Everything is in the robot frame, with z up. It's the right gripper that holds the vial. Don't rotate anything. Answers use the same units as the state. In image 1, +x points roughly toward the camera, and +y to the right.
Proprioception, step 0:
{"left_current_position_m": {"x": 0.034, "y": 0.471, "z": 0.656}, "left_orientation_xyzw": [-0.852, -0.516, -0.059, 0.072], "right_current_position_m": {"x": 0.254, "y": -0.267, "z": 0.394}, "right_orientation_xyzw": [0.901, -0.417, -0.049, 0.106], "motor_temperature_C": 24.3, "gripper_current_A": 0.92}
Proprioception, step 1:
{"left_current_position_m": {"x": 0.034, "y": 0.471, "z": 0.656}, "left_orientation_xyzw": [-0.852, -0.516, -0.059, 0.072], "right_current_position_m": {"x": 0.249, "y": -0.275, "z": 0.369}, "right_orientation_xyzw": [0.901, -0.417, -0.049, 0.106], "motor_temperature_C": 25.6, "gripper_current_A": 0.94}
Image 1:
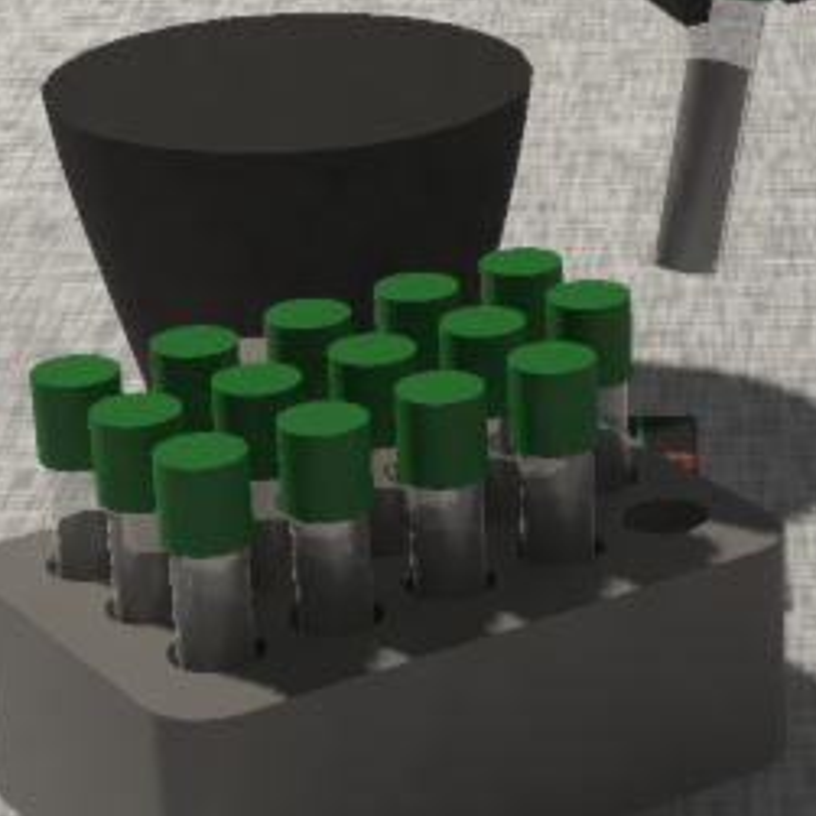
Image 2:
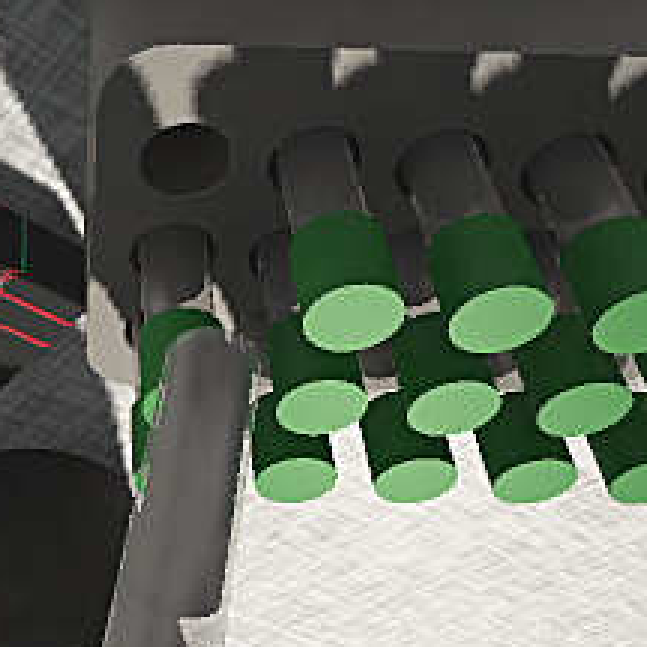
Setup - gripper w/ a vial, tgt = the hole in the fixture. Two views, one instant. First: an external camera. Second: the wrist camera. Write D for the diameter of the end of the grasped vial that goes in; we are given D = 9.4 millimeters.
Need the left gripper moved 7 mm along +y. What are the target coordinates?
{"x": 0.034, "y": 0.478, "z": 0.656}
